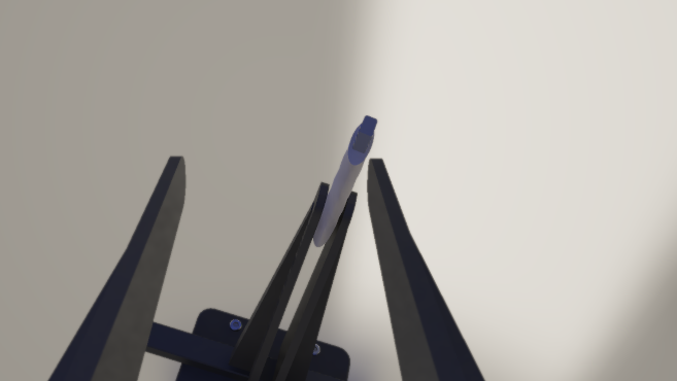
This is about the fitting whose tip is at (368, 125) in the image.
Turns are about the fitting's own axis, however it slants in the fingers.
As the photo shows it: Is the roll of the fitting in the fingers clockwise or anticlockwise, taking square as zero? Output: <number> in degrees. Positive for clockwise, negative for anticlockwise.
+6.5
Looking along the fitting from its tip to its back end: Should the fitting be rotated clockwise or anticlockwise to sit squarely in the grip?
anticlockwise
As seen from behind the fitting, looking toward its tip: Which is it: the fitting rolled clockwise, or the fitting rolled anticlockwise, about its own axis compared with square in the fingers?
anticlockwise
